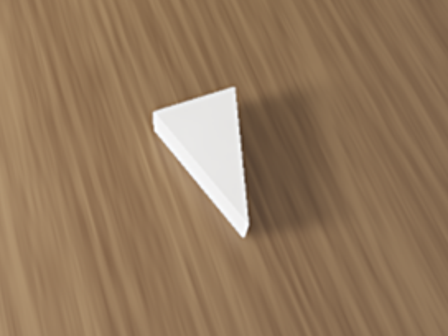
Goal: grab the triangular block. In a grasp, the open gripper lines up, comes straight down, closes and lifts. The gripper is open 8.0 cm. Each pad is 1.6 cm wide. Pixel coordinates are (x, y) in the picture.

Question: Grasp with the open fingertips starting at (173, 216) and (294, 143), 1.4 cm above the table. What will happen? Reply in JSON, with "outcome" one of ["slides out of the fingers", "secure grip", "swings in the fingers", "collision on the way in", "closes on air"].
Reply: {"outcome": "secure grip"}
